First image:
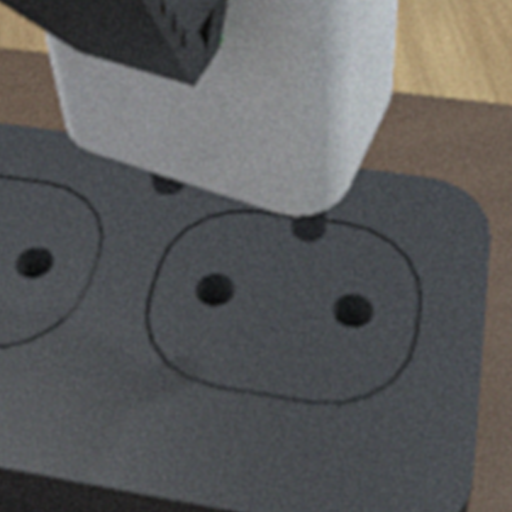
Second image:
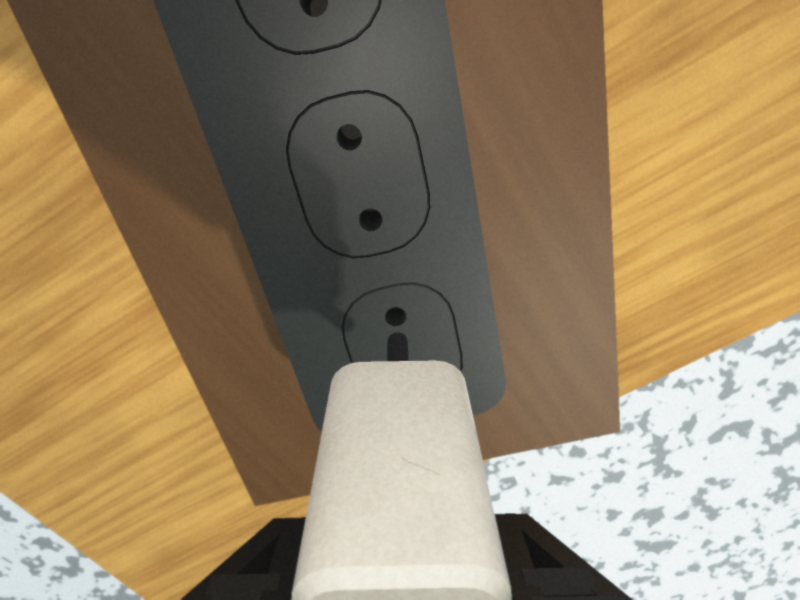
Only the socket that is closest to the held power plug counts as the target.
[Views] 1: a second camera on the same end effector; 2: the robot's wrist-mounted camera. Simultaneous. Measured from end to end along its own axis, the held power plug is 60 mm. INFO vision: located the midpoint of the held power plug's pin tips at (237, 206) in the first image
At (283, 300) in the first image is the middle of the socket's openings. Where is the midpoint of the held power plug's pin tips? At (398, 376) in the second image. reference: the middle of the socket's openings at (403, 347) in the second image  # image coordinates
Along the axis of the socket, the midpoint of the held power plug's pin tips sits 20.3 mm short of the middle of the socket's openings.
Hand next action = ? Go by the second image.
Turn the held power plug 12.0° anticlockwise, as seen from its back end. Shift the held power plug 2.0 mm to the right and 4.8 mm further from the camera. Then push it straight in.
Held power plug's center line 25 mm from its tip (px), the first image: (226, 66)
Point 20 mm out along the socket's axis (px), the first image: (279, 205)
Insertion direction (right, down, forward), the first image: [0.06, 0.73, 0.68]
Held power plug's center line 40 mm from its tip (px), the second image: (400, 527)
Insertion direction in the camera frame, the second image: [-0.04, -0.43, 0.90]
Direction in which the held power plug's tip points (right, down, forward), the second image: [-0.01, -0.45, 0.89]
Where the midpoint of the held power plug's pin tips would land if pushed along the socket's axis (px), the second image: (395, 332)
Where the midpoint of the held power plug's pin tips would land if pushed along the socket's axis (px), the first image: (245, 302)
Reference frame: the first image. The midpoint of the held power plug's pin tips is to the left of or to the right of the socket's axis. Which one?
Left
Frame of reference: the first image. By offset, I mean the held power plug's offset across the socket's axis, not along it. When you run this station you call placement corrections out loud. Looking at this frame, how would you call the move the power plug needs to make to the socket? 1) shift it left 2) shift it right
2
